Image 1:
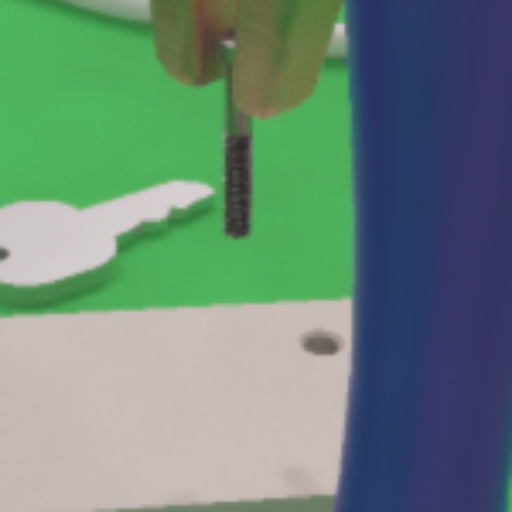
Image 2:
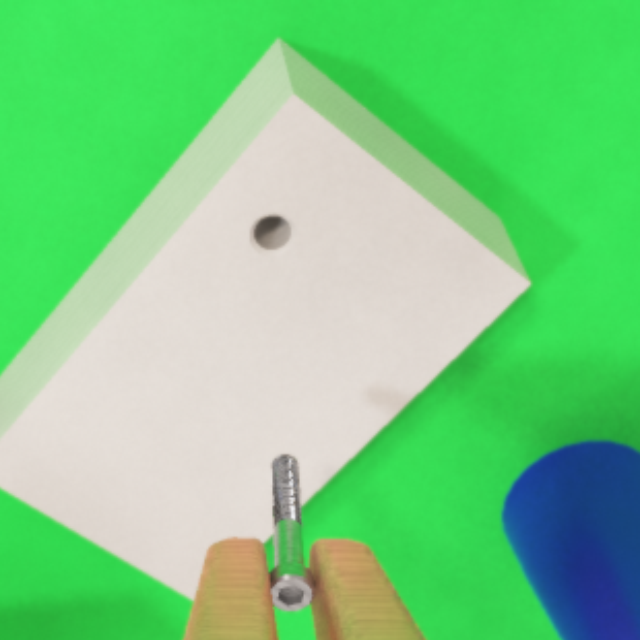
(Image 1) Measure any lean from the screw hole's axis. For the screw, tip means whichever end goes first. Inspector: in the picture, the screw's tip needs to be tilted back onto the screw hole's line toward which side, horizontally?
Left
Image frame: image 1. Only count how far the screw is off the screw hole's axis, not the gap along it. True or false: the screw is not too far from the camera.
True
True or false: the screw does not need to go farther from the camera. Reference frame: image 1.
False
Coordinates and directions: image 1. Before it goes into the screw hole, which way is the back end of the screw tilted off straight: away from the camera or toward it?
The back end is tilted 2° away from the camera.
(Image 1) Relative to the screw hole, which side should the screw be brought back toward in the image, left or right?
Right
